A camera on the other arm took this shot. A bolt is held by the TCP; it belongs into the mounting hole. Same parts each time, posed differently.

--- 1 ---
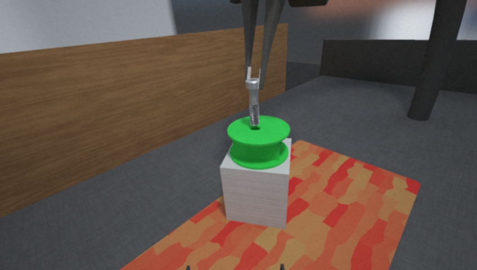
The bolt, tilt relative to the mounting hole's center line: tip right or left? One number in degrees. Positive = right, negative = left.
0

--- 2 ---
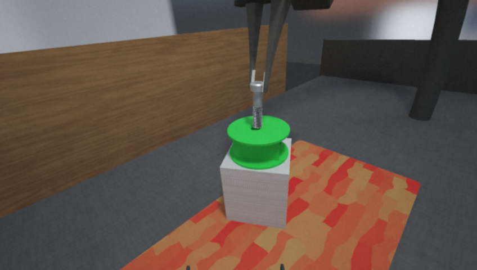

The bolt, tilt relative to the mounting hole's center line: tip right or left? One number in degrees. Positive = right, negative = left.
-2

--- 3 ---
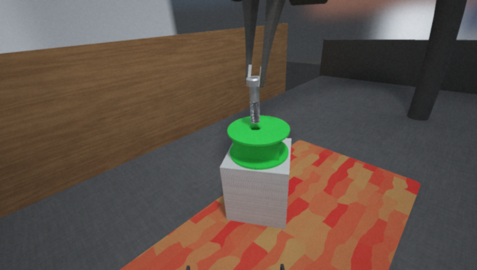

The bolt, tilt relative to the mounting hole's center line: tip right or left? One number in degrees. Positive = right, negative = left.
0

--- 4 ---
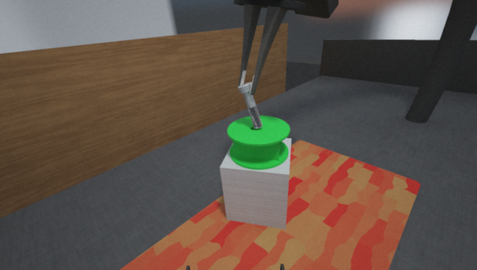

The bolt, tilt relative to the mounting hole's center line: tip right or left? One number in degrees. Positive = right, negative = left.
16

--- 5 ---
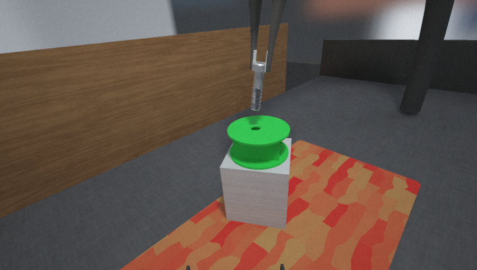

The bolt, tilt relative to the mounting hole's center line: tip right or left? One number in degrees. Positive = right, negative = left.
-7

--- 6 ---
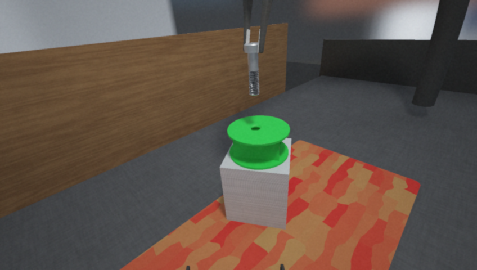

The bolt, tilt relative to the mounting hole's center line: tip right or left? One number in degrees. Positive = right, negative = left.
0

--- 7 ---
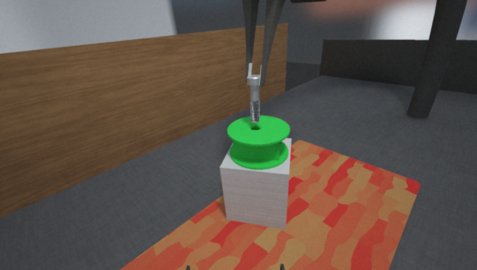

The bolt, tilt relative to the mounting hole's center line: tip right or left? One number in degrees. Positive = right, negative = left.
-1

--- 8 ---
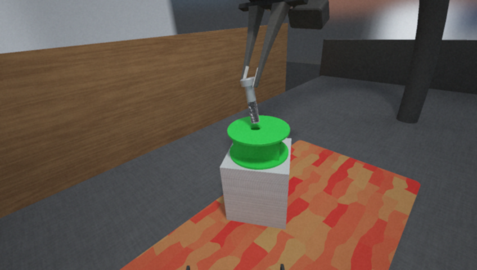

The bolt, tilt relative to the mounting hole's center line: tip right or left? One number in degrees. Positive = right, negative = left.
8
